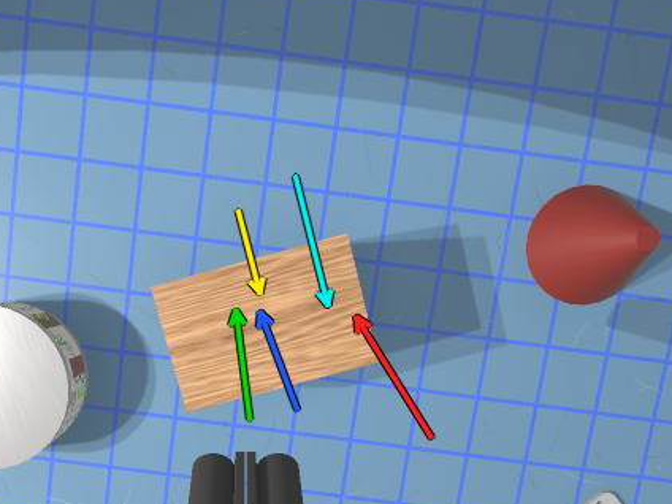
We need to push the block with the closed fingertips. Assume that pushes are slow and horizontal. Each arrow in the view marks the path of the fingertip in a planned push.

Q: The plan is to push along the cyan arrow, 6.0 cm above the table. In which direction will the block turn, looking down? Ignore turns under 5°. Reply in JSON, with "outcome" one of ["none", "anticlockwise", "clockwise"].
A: {"outcome": "clockwise"}

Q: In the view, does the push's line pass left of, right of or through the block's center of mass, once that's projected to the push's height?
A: Right of it

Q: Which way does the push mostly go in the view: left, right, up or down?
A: down

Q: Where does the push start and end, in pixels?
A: From (295, 176) to (327, 304)
